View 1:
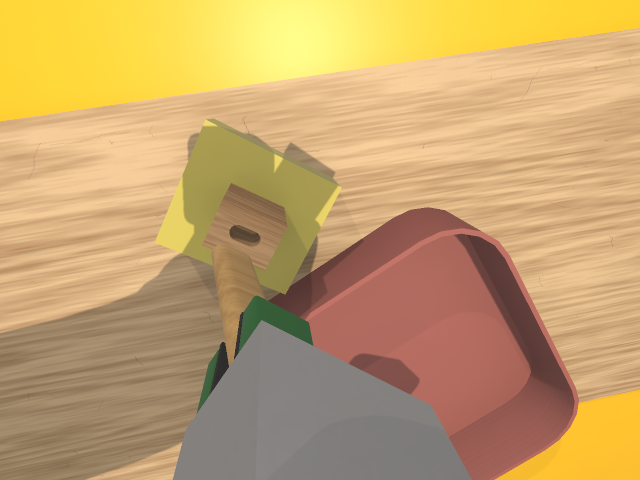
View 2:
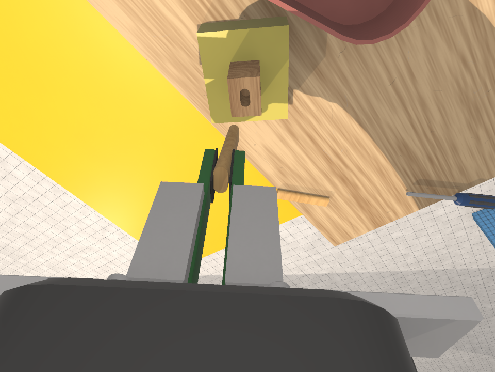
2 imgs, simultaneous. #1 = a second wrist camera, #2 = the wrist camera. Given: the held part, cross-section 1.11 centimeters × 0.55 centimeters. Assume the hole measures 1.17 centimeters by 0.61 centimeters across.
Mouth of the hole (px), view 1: [244, 235]
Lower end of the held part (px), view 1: [231, 258]
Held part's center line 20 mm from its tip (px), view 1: [242, 297]
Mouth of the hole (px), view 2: [245, 97]
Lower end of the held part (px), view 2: [233, 134]
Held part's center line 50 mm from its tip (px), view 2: [221, 176]
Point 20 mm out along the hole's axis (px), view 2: [244, 113]
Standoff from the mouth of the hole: 37 mm
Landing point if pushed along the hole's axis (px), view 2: [237, 104]
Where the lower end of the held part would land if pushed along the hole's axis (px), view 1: [241, 219]
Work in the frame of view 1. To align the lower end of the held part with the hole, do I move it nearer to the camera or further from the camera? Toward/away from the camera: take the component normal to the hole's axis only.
Further
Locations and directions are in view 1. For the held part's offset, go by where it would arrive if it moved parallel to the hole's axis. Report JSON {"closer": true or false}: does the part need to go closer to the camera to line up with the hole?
{"closer": false}
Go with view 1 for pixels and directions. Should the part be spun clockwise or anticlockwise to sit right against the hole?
anticlockwise
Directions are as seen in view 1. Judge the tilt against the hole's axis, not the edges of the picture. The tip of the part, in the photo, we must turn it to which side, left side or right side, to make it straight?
right
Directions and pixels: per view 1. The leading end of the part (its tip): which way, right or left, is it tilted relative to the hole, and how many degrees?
Left, 12°
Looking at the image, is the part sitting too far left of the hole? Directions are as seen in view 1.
Yes
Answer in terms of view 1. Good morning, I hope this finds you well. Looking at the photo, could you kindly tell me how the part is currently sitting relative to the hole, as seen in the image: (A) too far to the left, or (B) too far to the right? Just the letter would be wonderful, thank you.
A
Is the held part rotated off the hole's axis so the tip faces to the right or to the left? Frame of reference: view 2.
Right
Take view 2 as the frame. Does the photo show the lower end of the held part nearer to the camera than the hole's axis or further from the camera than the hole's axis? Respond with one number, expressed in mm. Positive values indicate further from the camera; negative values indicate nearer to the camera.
+4
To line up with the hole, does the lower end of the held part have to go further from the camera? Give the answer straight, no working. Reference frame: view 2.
No
